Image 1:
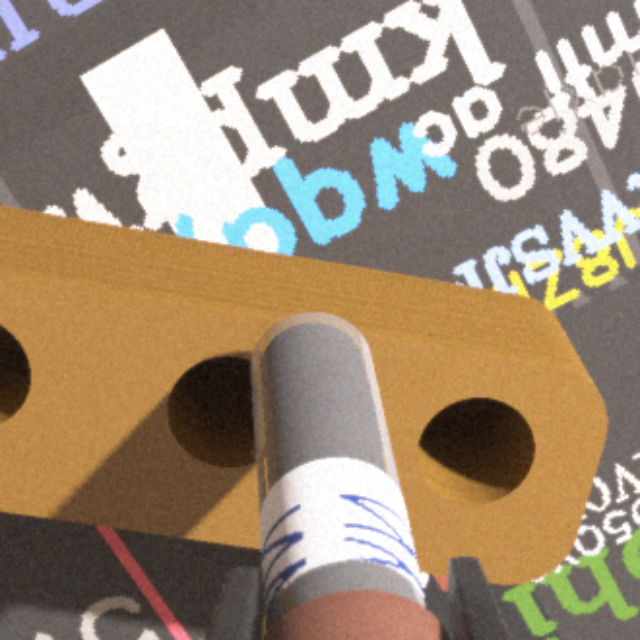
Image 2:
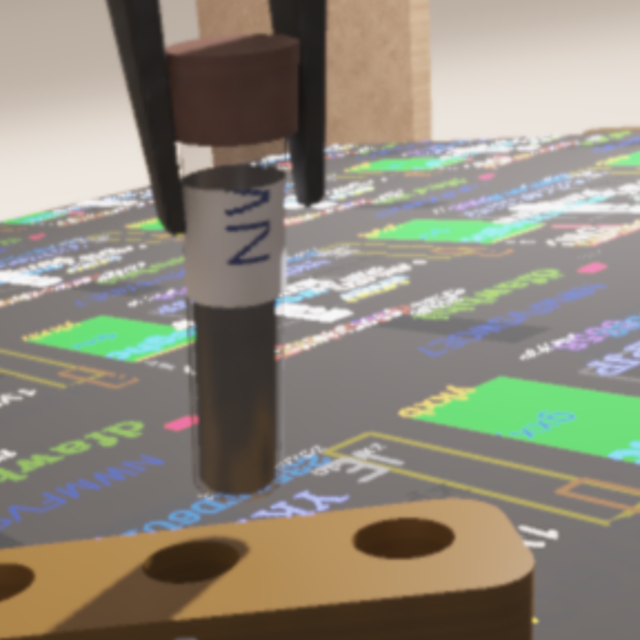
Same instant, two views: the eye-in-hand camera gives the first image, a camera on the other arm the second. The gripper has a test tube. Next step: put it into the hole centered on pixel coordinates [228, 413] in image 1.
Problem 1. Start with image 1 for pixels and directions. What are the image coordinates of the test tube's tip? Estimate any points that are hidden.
(311, 363)
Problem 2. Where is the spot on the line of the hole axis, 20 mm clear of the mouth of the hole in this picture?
(222, 464)
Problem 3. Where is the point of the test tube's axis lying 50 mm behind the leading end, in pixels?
(338, 561)
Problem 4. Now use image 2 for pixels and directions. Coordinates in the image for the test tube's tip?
(237, 482)
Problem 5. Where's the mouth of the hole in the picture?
(190, 561)
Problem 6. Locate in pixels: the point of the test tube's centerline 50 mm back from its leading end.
(234, 243)
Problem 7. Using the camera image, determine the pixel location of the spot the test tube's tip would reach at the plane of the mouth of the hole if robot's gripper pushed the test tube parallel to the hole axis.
(242, 526)
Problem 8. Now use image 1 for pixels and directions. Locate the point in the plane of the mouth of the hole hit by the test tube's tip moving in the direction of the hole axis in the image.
(310, 341)
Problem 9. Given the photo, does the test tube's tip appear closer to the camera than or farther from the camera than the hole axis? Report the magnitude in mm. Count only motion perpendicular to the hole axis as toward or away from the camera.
closer, 13 mm
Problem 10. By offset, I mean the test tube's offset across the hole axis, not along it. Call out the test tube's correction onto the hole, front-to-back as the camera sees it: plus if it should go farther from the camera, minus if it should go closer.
+13 mm
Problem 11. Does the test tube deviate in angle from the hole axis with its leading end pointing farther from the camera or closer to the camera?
closer
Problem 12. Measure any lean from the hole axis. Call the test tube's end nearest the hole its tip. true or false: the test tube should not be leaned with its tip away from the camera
false
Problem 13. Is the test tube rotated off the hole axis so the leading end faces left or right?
left
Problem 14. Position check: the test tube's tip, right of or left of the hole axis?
right
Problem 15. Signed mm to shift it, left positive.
13 mm
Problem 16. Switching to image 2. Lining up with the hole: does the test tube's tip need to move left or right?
left
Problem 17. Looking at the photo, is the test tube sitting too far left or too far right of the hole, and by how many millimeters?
Too far right, 11 mm
